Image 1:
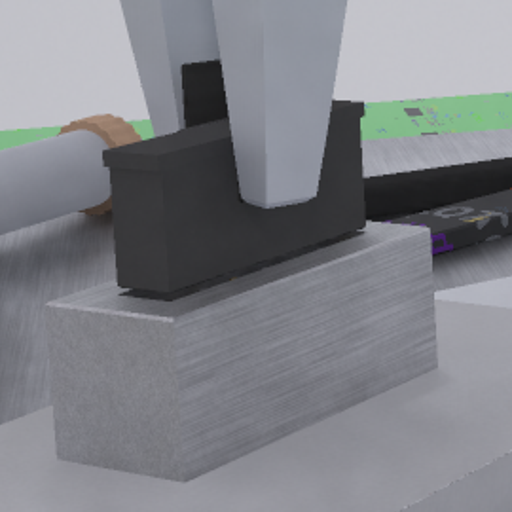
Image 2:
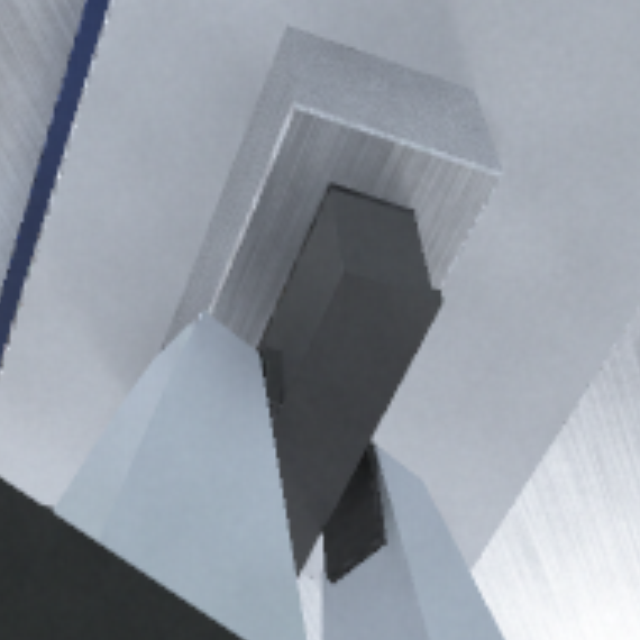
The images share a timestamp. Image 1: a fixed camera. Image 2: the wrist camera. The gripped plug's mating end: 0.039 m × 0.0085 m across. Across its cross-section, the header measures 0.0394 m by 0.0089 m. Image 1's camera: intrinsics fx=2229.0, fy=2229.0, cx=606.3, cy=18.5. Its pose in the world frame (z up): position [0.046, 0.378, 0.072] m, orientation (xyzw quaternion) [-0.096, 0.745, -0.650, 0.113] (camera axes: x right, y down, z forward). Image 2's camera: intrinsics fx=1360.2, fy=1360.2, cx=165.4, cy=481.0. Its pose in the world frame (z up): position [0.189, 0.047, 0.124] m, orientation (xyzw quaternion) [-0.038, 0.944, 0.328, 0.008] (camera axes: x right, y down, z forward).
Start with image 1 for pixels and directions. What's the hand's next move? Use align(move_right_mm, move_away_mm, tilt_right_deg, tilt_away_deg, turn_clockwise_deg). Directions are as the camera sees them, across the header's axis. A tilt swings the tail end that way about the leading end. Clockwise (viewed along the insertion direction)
align(0.0, 0.0, 0, 0, 0)

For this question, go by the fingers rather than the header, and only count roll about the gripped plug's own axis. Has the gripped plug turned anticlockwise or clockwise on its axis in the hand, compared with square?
Anticlockwise
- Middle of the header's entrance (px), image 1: [248, 262]
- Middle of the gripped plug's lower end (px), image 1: [247, 256]
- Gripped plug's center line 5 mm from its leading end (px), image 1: [245, 218]
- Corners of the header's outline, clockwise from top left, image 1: [115, 294], [316, 227], [368, 232], [170, 301]
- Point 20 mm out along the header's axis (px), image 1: [238, 109]
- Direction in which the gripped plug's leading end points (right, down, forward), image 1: [0.04, 0.99, 0.12]
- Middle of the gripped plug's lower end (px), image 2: [296, 365]
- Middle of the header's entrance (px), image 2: [296, 361]
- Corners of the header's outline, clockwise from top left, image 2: [329, 182], [416, 210], [268, 512], [193, 491]
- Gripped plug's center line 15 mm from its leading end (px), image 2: [302, 453]
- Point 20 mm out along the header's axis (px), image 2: [304, 482]
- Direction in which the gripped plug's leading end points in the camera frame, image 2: [0.04, -0.61, 0.79]
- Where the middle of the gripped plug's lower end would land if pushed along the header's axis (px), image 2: [296, 361]
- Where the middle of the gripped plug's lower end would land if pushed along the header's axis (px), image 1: [248, 262]
